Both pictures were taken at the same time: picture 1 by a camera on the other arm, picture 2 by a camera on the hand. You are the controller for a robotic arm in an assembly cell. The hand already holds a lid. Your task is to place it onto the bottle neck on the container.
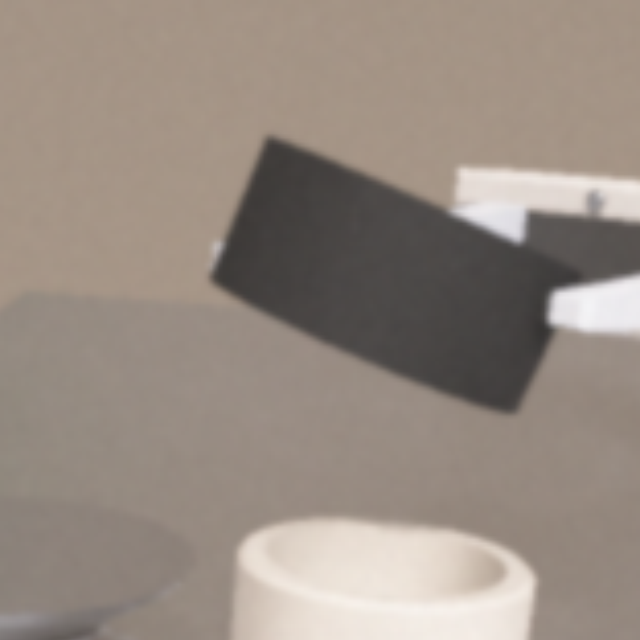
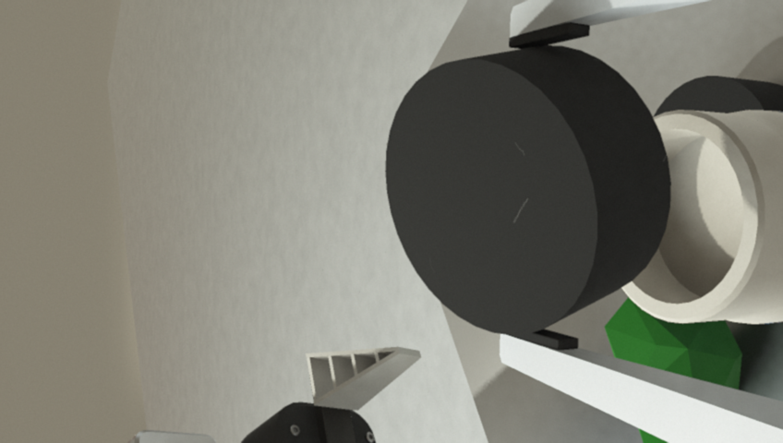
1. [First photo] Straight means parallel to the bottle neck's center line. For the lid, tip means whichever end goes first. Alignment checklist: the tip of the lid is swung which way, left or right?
left

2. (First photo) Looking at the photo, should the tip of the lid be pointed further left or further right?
It should be pointed further right.

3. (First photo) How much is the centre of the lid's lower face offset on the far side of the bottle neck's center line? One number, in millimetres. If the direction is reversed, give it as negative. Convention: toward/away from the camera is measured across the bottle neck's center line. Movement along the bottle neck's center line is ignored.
5.0

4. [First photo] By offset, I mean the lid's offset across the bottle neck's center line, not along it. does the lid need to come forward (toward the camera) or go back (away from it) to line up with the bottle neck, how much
forward, 5.0 mm

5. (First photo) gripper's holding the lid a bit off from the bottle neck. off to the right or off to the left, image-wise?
to the left

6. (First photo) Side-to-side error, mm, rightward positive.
-7.5 mm

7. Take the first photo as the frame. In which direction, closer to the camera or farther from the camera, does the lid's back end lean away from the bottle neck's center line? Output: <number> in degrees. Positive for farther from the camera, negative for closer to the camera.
4

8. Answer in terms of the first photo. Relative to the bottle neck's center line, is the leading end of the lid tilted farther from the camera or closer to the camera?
closer
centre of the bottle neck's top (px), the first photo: (385, 557)
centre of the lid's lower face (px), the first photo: (363, 344)
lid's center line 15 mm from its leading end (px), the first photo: (399, 262)
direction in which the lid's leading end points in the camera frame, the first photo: [-0.39, 0.89, 0.25]
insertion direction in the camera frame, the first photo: [-0.07, 0.95, 0.30]
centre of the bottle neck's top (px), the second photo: (670, 216)
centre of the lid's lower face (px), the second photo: (554, 175)
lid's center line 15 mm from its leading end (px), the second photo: (510, 190)
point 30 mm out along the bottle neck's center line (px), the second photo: (574, 215)
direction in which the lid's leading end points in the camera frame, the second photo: [0.74, -0.24, 0.63]
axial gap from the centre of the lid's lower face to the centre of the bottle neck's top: 36.0 mm
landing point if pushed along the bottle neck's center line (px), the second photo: (672, 179)
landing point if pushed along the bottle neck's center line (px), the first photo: (344, 545)

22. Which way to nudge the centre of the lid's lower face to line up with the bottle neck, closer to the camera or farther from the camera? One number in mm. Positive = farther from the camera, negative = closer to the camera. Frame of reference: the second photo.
0.2

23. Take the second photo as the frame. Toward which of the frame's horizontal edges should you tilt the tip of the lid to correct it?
Toward the bottom edge
